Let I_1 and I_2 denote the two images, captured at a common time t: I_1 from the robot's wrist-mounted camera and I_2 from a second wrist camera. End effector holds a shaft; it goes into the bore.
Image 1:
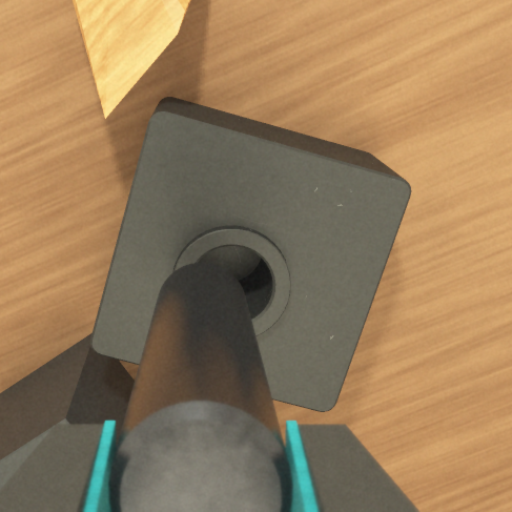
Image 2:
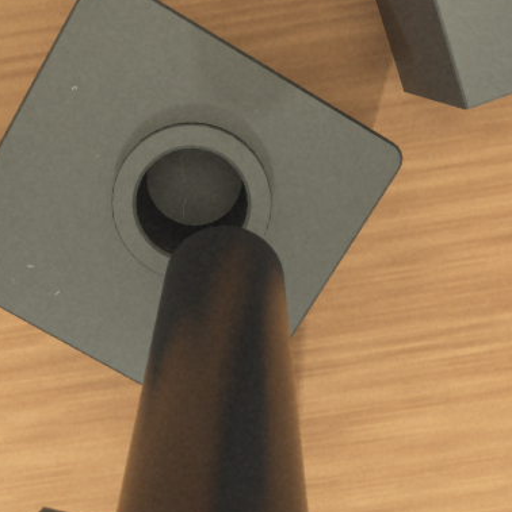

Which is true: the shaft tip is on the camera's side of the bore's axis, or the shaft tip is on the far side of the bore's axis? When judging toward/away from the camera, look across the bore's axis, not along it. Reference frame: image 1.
camera's side
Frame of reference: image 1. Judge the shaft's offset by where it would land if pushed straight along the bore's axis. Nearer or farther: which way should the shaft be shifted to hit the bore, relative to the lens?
Farther
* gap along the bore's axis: 39.0 mm
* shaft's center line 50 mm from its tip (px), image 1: [201, 352]
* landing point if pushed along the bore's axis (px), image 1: [201, 265]
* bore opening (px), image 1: [231, 286]
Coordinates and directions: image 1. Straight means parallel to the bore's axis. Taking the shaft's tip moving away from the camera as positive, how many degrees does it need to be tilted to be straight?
-8°
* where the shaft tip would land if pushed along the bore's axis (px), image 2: [222, 242]
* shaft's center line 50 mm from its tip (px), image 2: [219, 380]
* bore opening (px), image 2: [191, 204]
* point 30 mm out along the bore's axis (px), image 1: [235, 318]
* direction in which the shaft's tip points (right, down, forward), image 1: [0.00, -0.09, 1.00]
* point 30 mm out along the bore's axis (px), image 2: [189, 226]
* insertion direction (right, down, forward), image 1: [0.00, -0.23, 0.97]
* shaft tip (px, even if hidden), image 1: [201, 305]
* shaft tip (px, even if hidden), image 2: [224, 278]
